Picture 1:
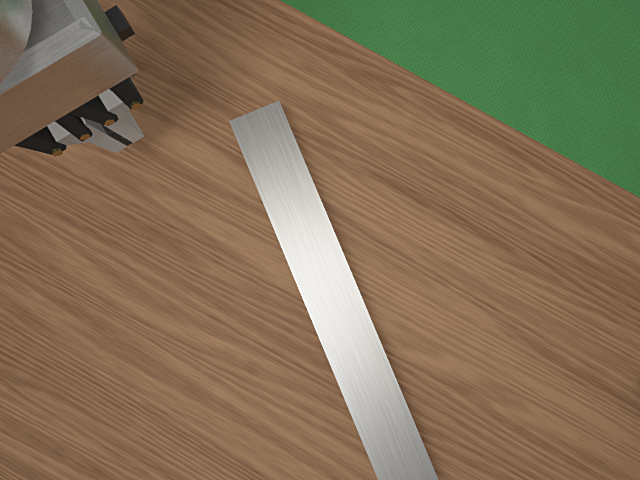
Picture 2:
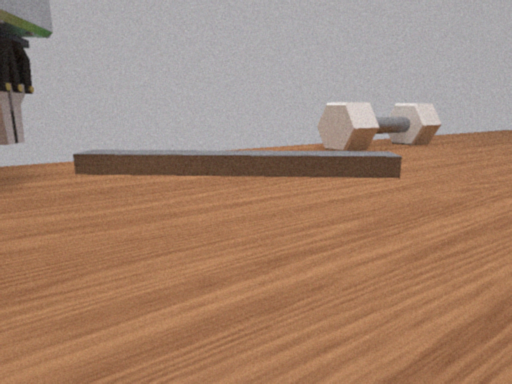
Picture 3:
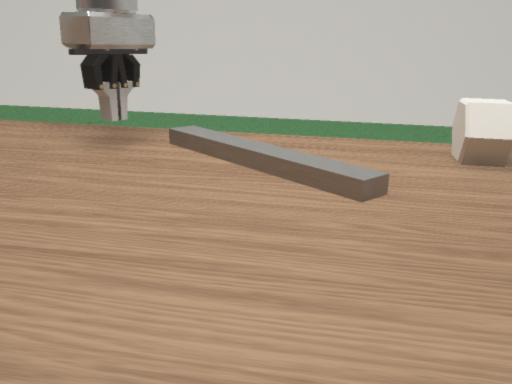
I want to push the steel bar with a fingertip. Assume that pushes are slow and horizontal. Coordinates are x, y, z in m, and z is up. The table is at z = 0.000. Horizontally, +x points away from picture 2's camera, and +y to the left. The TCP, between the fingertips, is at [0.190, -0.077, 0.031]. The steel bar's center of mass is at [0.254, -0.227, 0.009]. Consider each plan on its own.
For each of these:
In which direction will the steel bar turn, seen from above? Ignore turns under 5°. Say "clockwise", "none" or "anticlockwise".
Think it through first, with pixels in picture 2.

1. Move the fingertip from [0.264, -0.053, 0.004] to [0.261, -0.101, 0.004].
Center of mass: [235, 162]
Path: [37, 166] to [91, 166]
Looking along the push, its line passes 0.002 m right of the center of mass.
That leaves almost no lever to turn it.
Answer: none

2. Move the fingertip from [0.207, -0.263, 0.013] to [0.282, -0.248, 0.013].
Center of mass: [235, 162]
Path: [282, 166] to [259, 153]
Looking along the push, its line passes 0.026 m right of the center of mass.
Pushing on the right turns it counterclockwise.
Answer: anticlockwise

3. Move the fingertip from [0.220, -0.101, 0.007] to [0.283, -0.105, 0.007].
Center of mass: [235, 162]
Path: [66, 171] to [106, 160]
Looking along the push, its line passes 0.123 m left of the center of mass.
Pushing on the left turns it clockwise.
Answer: clockwise

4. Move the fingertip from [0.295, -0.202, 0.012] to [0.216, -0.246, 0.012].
Center of mass: [235, 162]
Path: [211, 153] to [257, 166]
Looking along the push, its line passes 0.002 m right of the center of mass.
The fingertip meets that side 33° from head-on, so it slides along it, and the force ends up right of the center of mass.
That turns it counterclockwise.
Answer: anticlockwise

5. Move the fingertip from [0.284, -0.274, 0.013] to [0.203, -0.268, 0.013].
Center of mass: [235, 162]
Path: [287, 153] to [289, 166]
Looking along the push, its line passes 0.044 m left of the center of mass.
Pushing on the left turns it clockwise.
Answer: clockwise

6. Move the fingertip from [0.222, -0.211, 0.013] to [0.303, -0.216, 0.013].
Center of mass: [235, 162]
Path: [211, 163] to [226, 151]
Looking along the push, its line passes 0.014 m left of the center of mass.
Pushing on the left turns it clockwise.
Answer: clockwise
